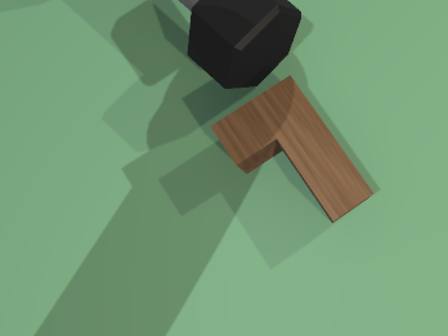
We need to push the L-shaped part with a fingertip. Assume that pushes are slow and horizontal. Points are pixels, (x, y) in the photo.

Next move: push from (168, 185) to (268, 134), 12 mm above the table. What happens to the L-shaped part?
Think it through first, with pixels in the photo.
In the photo, it goes mostly right.
The center of mass is at (296, 148).
The push's line passes above the center of mass.
Pushing right, above the center of mass, turns it clockwise.
Answer: It slides, and turns clockwise by about 20° (seen from above).
